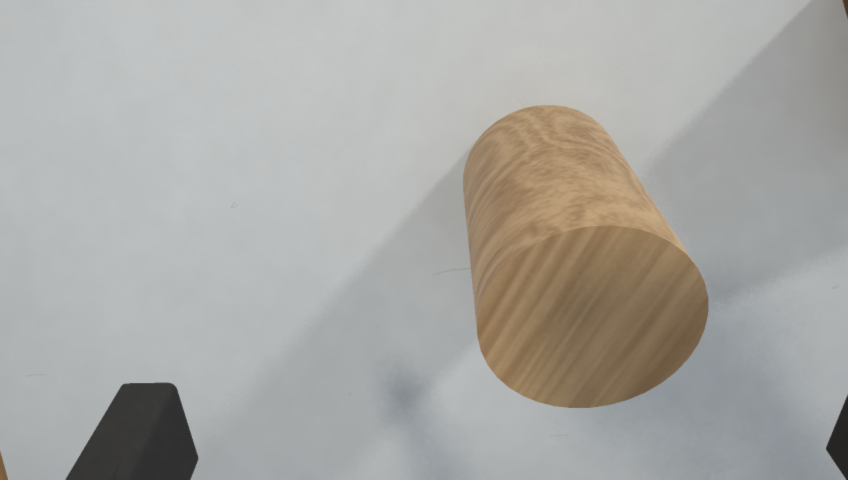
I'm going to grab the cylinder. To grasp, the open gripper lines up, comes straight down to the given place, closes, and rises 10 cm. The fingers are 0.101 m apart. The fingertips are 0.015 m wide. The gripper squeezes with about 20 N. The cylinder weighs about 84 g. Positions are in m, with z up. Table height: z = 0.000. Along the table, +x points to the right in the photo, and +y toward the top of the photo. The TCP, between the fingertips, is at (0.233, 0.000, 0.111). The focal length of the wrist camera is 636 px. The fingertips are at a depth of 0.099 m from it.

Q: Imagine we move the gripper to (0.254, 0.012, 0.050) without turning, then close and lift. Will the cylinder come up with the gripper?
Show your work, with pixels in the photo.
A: Open fingertips: (356, 184) and (800, 171)
Their height above the table: 0.050 m
Way in: clear.
The fingers overlap it by 0.024 m from their tips.
They meet a corner or a slope.
That's too steep for friction to hold.
Answer: No

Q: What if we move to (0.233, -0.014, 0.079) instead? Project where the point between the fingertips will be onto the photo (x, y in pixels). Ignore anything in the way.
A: (488, 349)

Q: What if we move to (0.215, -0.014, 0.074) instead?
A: (404, 334)

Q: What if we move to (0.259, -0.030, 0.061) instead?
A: (581, 352)

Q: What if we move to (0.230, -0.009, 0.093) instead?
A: (475, 379)

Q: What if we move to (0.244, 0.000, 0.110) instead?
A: (576, 411)
